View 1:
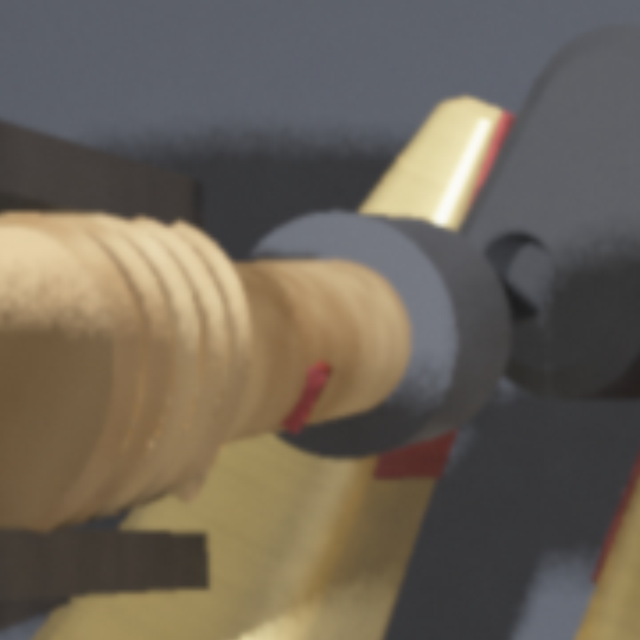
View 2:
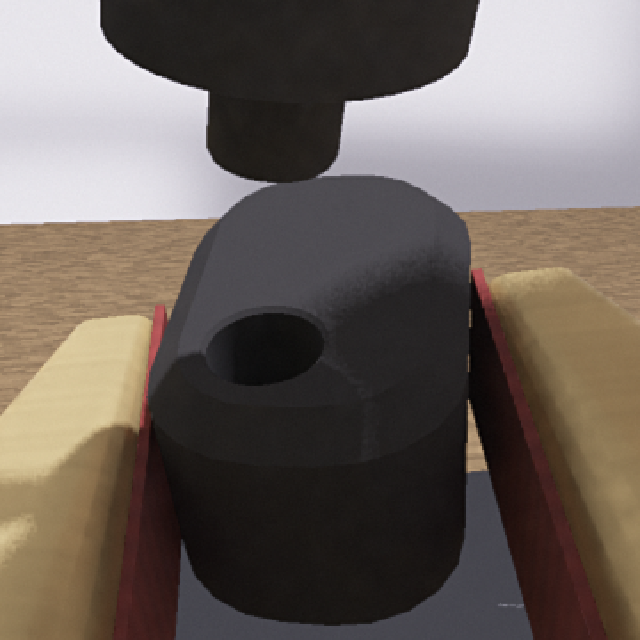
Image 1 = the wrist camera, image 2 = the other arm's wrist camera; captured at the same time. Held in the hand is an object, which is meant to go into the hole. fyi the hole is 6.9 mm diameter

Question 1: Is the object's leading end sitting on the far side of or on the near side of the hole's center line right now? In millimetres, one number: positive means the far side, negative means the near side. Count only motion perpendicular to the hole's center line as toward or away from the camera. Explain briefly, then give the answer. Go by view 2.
View 2: tip at (271, 152), hole at (263, 343)
View 1: tip at (430, 325), hole at (513, 277)
Let g be the gap along the axis, d the offset away from view 2's camera, and s the offset to the right in view 2
s ≈ 1.7 mm
In view 2 it looks 8.6 mm out along the axis: 0.8 g + 0.6 d - 0.01 s = 8.6
In view 1 it looks 4.2 mm across the axis (down is positive): -0.98 d + 0.18 s = 4.2
Solving: g = 13.8 mm, d = -4.0 mm
Answer: -4.0
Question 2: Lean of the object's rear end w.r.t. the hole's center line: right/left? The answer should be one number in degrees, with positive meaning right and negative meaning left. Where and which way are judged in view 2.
11
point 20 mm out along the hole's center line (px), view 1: (379, 259)
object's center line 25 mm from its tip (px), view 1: (290, 344)
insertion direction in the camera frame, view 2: [0.17, 0.74, 0.65]
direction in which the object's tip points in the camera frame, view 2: [-0.03, 0.74, 0.68]
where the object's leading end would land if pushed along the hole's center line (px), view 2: (299, 382)
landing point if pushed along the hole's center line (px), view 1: (517, 331)
